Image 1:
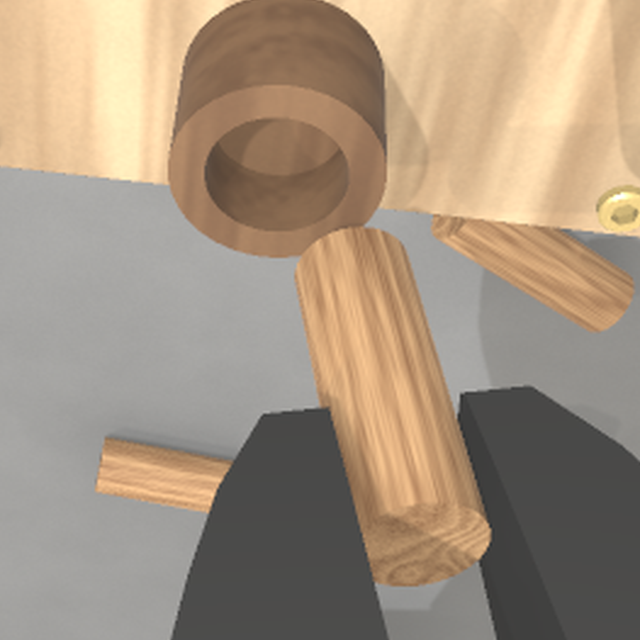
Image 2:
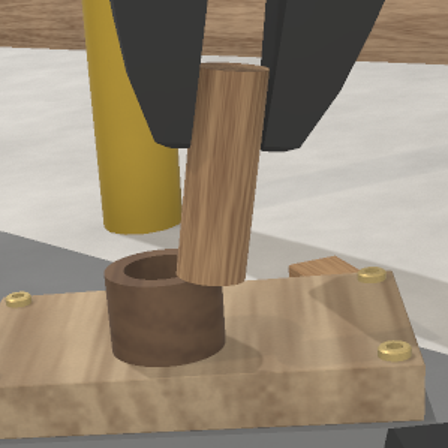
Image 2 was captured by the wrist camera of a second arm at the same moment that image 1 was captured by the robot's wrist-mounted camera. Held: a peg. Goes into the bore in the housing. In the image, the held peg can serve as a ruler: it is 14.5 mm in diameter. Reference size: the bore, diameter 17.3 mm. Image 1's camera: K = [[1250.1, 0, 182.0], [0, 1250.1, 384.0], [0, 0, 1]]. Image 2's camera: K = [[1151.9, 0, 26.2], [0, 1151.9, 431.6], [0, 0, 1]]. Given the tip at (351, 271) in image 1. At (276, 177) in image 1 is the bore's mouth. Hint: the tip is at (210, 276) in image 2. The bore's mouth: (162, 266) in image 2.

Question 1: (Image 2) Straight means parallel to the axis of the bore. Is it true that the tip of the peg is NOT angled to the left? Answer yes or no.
no

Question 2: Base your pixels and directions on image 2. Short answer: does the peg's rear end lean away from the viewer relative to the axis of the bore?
Yes

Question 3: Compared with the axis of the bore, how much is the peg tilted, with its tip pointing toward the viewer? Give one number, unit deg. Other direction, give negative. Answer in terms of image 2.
2

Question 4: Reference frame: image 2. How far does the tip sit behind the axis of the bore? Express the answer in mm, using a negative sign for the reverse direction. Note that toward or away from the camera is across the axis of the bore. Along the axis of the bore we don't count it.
-13.3

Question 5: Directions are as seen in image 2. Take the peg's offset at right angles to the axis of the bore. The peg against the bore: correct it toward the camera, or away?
away
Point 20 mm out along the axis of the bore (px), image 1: (268, 294)
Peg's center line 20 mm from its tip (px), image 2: (220, 181)
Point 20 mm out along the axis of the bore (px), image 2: (154, 178)
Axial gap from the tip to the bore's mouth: 1.3 mm
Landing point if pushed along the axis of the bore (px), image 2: (211, 282)
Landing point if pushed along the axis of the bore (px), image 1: (351, 264)
